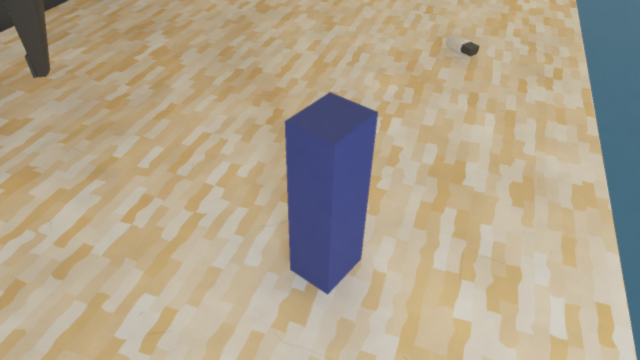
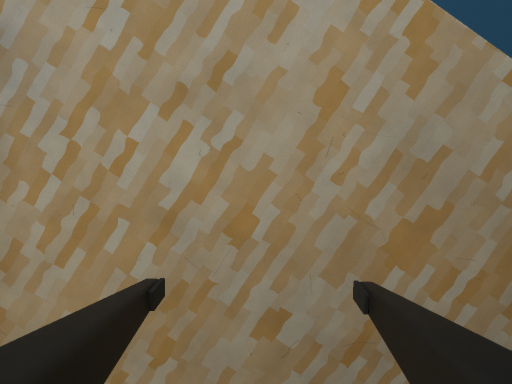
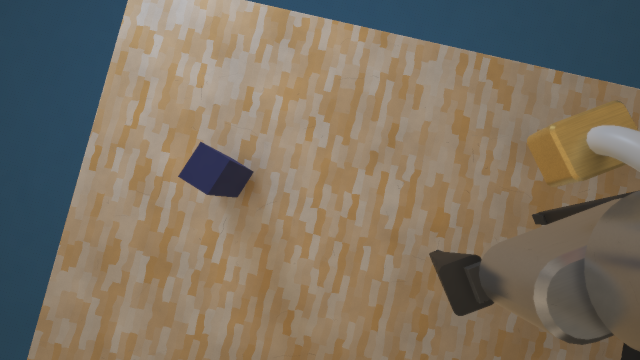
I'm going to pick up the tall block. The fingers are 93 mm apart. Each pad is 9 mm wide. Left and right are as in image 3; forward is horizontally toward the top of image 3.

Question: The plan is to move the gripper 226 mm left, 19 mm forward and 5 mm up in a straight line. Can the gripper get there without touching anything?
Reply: Yes
